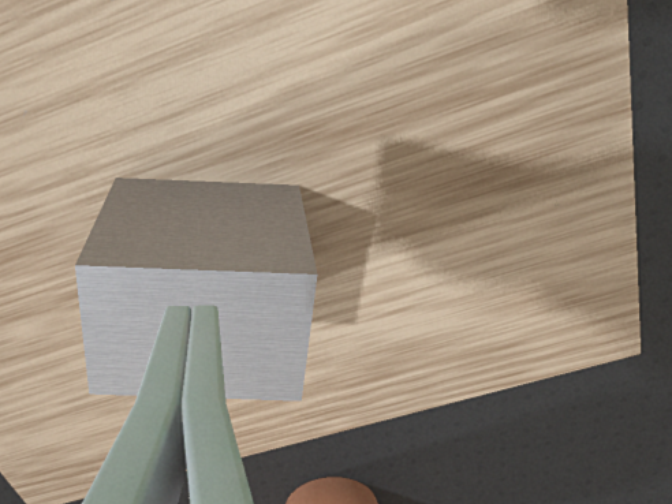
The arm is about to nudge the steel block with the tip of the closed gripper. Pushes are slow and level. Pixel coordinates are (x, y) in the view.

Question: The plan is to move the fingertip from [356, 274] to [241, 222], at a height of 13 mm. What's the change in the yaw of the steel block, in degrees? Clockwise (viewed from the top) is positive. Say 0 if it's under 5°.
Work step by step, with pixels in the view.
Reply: In the view, it goes mostly left.
The center of mass is at [202, 281]. Projected to the push's height, it's at [205, 251].
The push's line passes above the center of mass.
Pushing left, above the center of mass, turns it counterclockwise.
Answer: -14
